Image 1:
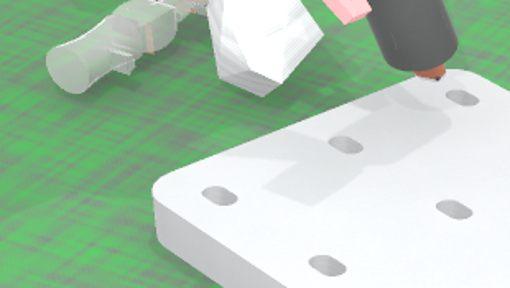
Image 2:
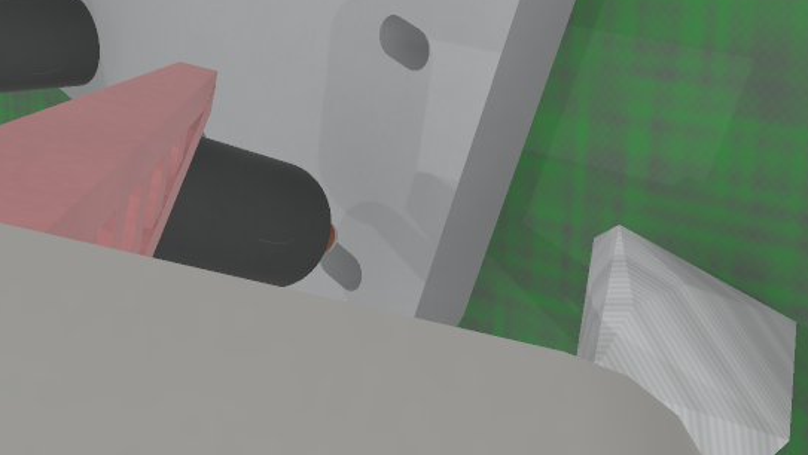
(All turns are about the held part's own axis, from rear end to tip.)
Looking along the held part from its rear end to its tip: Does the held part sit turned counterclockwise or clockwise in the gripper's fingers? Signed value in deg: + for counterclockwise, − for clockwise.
15
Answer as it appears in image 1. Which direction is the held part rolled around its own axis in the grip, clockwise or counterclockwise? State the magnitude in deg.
Counterclockwise, 15°
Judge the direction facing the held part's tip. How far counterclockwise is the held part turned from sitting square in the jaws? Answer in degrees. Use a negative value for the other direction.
-15
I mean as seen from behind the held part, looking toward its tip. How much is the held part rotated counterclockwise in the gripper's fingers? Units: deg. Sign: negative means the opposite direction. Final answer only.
15
